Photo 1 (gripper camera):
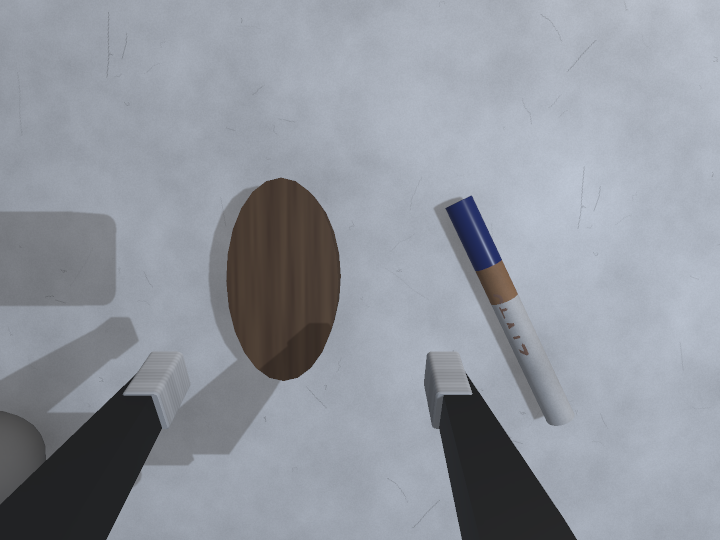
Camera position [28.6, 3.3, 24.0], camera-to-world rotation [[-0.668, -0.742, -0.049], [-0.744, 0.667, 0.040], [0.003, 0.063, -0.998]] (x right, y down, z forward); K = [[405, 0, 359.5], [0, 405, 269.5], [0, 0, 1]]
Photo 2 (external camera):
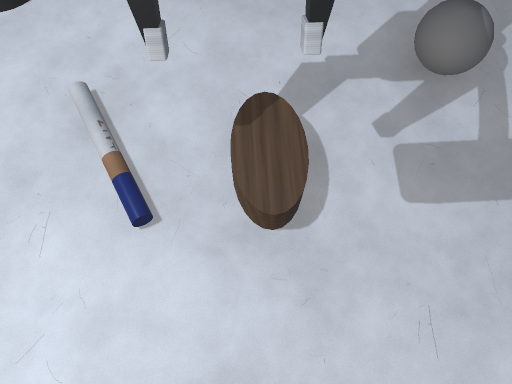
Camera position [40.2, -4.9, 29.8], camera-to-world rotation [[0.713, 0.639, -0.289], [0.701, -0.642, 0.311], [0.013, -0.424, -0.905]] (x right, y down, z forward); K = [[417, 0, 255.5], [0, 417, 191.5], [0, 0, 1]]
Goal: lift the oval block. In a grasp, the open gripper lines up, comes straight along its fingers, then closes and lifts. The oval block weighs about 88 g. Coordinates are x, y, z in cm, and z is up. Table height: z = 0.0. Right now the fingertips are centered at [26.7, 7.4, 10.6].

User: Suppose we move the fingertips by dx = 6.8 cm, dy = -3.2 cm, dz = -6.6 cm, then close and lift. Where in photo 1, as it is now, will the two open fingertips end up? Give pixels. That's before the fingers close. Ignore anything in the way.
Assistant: [196, 182] and [360, 182]

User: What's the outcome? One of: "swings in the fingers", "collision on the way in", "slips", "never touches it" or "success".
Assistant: never touches it
